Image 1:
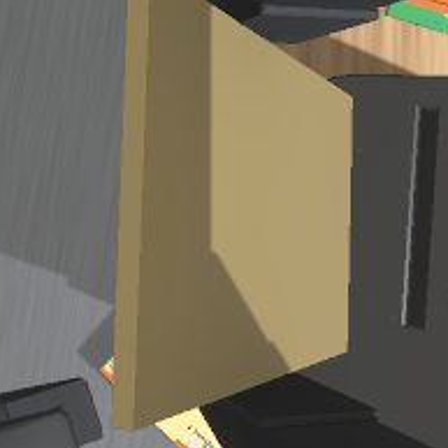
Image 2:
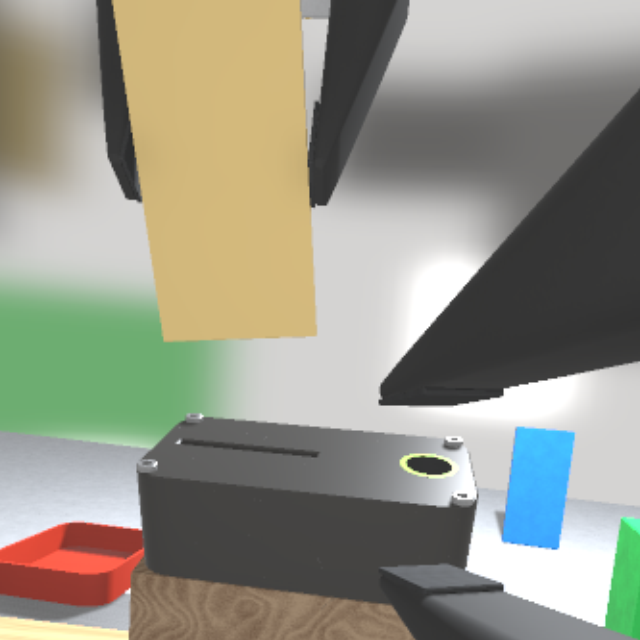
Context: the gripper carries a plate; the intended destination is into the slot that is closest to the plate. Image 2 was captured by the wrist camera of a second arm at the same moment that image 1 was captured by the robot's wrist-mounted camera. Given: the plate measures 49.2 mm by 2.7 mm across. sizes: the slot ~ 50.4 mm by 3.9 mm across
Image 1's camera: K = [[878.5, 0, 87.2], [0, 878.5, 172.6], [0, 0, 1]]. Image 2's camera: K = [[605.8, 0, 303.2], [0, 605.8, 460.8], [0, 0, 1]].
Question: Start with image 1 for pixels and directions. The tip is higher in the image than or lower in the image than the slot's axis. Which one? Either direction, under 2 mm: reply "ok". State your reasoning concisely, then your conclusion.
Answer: Tip at (343, 222), slot at (420, 217)
Gap along the axis ≈ 40.8 mm
Pushed straight in, it lands at (386, 213)
Its miss has a component of 3.3 px up in the image
Scale that way ≈ 4.3 px/mm
Offset = 3.3 / 4.3 = 0.8 mm
=> ok
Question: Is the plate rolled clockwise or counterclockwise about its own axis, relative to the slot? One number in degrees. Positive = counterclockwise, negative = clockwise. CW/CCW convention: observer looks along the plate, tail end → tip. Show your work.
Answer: Across its tip, its midline runs from (340, 350) to (345, 97)
Matched to the slot, that would run from (332, 349) to (353, 97)
So it's rolled about 4° counterclockwise
=> 4
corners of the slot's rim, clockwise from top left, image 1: (418, 107), (436, 108), (422, 327), (404, 324)
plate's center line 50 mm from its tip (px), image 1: (257, 210)
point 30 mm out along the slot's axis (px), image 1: (394, 224)
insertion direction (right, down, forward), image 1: [0.50, -0.01, 0.86]
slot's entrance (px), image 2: (247, 447)
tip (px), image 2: (239, 338)
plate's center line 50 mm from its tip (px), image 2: (222, 163)
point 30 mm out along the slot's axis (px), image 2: (246, 365)
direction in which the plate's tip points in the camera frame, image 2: [0.06, 0.91, 0.40]
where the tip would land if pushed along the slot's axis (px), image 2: (241, 455)
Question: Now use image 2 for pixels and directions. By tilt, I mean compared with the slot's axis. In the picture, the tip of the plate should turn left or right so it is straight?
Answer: left
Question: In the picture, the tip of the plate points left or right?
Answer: right
